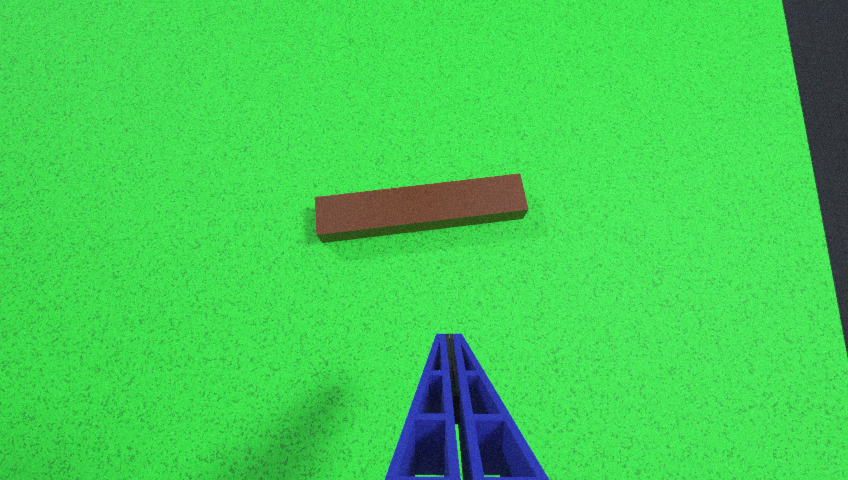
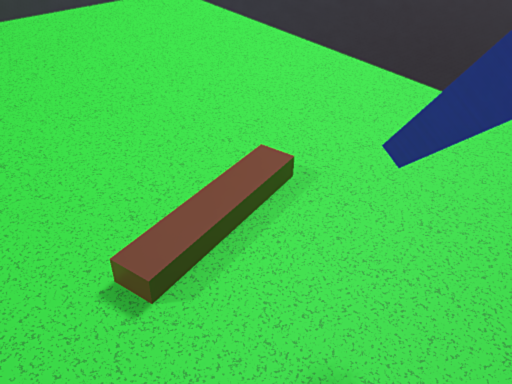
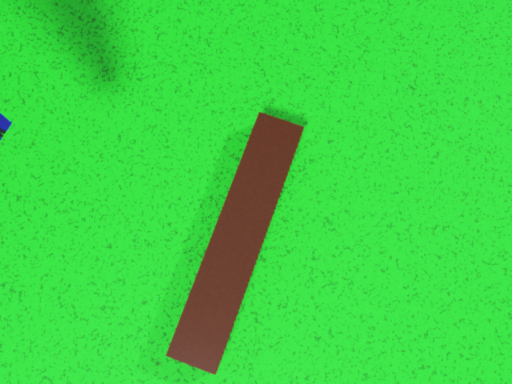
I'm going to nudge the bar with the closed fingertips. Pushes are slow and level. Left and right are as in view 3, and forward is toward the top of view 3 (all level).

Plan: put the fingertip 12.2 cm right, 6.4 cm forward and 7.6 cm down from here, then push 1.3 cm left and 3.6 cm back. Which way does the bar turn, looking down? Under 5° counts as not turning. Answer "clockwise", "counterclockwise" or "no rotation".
no rotation
